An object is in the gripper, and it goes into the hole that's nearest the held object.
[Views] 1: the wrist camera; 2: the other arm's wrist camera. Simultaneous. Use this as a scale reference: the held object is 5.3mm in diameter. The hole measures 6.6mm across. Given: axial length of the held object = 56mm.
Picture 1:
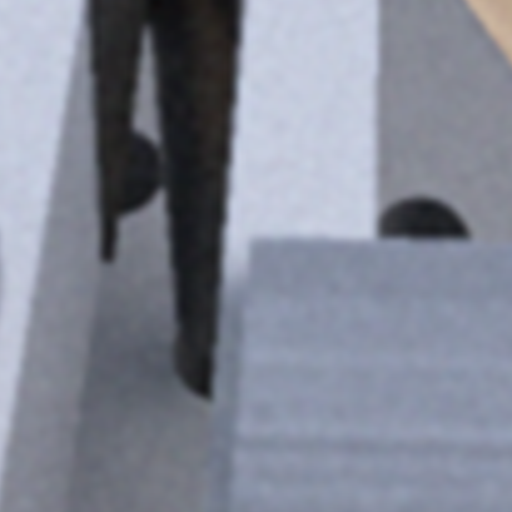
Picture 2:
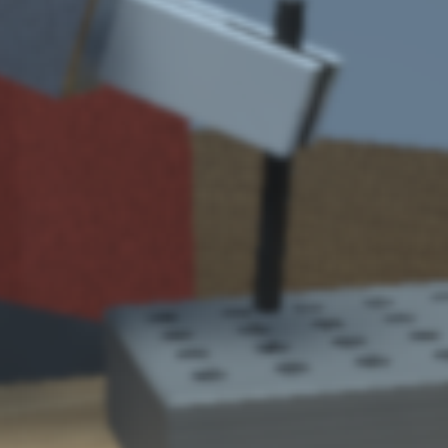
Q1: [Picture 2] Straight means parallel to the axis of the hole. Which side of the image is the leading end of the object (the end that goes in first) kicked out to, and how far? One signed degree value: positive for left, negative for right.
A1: 5°
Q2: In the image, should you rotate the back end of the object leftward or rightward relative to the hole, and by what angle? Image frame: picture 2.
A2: Leftward, 5°
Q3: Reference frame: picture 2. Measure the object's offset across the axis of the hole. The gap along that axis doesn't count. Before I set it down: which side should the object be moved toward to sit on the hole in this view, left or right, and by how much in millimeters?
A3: Right, 0.9 millimeters
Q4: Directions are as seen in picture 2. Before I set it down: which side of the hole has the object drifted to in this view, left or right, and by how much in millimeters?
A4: Left, 0.9 millimeters
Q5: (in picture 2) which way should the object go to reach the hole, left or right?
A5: right
